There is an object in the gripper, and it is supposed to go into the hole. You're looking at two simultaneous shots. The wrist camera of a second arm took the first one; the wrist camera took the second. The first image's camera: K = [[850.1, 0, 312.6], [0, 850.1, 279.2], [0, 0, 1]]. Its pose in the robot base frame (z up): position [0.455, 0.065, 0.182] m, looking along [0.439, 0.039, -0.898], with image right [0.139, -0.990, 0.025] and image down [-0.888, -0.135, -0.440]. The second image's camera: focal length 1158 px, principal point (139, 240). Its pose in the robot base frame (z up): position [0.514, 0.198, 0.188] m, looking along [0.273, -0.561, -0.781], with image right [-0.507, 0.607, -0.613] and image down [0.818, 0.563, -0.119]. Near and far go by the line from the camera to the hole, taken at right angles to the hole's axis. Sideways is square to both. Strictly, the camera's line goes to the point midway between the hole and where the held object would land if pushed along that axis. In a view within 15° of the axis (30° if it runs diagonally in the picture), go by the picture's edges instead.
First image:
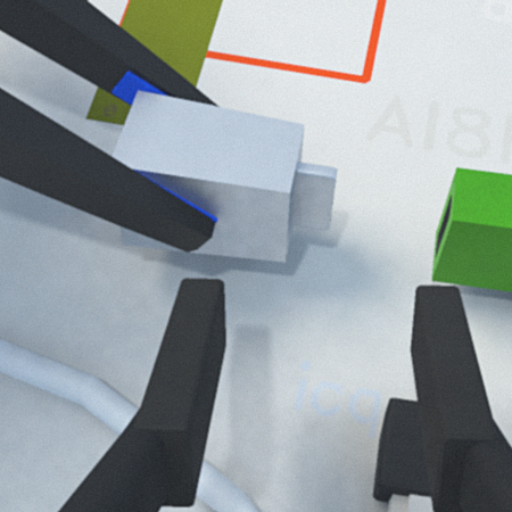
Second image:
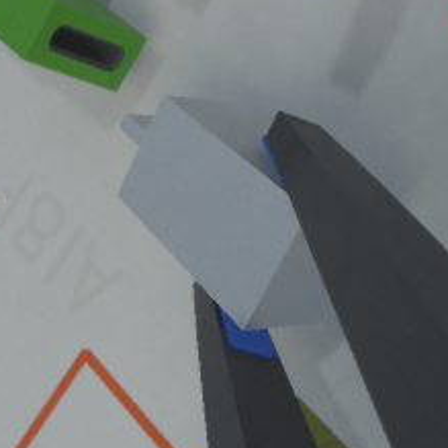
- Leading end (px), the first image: (333, 200)
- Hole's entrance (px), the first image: (443, 227)
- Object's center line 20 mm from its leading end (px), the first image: (243, 186)
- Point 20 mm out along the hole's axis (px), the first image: (351, 214)
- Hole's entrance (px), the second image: (88, 49)
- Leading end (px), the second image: (156, 124)
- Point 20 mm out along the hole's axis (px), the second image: (151, 100)
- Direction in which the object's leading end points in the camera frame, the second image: [-0.59, -0.57, 0.57]
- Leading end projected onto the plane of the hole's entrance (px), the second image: (79, 60)
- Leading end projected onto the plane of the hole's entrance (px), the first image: (444, 215)
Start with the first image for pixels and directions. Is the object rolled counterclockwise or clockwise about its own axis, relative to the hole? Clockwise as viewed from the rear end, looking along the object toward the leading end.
Counterclockwise
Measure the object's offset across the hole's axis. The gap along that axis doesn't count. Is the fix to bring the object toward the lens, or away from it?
Toward the lens, 0.9 mm.
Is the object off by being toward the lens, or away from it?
Away from the lens, 0.9 mm.
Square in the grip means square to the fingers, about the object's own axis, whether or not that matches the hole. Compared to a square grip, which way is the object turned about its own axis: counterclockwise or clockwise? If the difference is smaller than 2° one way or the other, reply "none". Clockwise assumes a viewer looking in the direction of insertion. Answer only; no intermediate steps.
none
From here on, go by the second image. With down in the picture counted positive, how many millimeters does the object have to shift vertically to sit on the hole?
-2.7 mm
